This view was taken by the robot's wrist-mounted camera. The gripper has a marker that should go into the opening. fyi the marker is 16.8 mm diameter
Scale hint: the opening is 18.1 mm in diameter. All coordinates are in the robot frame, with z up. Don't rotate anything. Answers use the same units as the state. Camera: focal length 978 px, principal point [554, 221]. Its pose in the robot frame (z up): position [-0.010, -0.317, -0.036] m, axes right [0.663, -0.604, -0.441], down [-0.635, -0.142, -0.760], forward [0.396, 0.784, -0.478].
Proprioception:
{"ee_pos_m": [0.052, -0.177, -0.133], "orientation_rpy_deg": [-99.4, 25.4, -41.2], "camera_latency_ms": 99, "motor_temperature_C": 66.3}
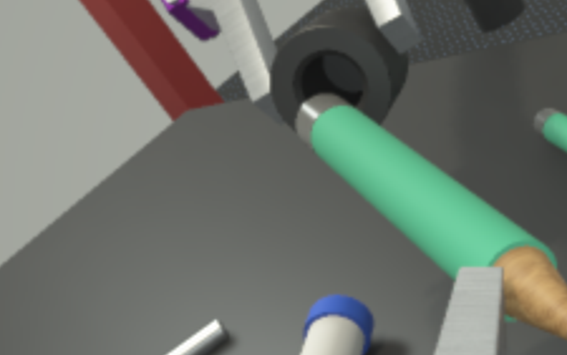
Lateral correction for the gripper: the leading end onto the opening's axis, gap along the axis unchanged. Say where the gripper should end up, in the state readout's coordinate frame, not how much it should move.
[0.057, -0.179, -0.126]
